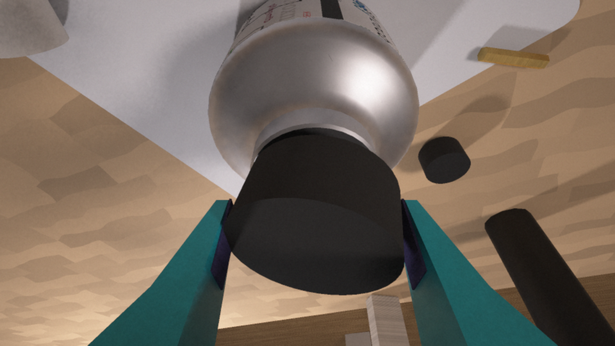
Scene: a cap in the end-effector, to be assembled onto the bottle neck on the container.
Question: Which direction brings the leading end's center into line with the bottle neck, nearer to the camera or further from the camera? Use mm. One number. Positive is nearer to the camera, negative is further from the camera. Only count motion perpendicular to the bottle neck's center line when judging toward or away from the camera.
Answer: 0

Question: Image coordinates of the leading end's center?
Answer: [322, 194]

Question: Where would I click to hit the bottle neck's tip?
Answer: [314, 178]

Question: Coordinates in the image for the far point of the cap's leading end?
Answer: [323, 235]

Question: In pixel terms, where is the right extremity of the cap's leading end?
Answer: [399, 202]

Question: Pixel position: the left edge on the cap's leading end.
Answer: [252, 186]

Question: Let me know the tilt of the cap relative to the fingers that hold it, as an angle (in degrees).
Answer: 10.8

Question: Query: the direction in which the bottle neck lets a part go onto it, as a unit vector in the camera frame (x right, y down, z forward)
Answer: [0.00, -0.70, 0.71]

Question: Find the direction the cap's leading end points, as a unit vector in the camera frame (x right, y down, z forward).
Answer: [0.19, -0.70, 0.69]

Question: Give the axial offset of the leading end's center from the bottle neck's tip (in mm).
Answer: 9

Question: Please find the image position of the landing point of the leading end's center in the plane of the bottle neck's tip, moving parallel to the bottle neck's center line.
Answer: [321, 178]

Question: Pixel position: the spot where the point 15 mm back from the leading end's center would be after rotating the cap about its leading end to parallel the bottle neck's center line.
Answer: [323, 225]

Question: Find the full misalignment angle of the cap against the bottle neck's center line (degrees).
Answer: 10.8
